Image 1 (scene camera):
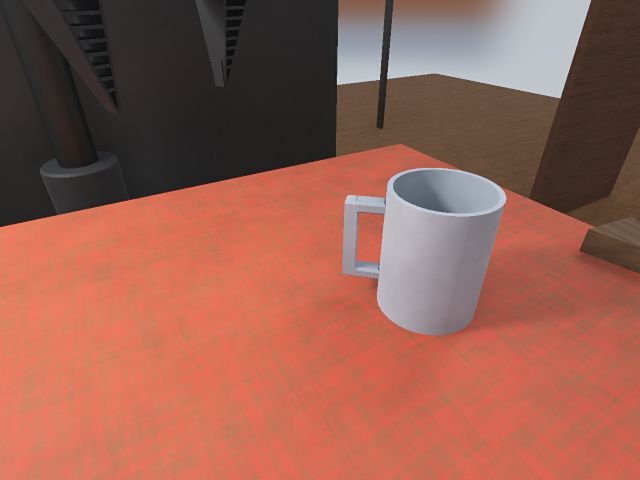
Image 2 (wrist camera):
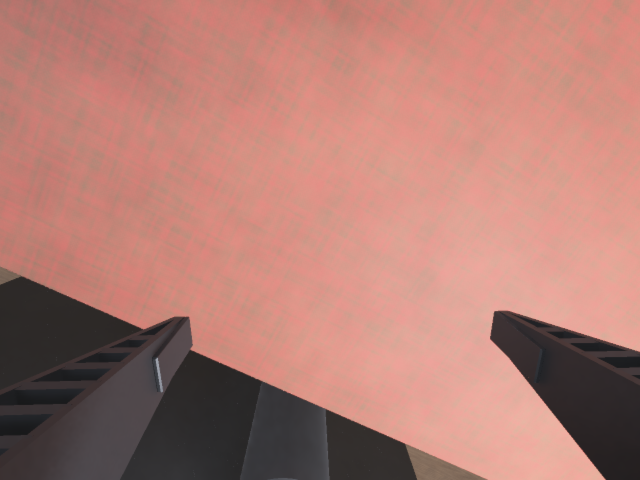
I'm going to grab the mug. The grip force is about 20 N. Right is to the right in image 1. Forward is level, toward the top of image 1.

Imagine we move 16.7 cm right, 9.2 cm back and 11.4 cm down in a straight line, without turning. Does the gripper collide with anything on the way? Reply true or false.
true
